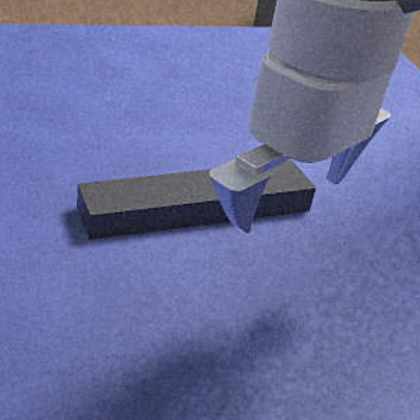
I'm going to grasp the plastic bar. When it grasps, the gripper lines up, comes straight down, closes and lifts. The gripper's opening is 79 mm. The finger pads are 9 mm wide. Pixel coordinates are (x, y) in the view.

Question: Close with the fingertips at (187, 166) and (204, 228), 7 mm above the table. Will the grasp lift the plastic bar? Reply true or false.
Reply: true
